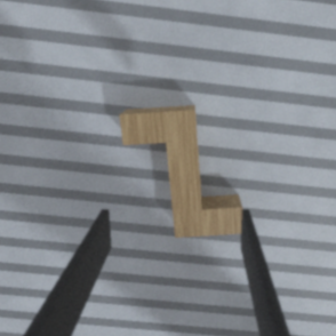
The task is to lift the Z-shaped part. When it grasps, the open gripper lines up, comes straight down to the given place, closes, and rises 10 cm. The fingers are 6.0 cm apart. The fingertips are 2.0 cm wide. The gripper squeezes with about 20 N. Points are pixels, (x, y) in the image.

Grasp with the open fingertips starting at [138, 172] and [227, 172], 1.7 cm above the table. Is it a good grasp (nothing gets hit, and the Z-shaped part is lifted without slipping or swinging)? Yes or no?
Yes
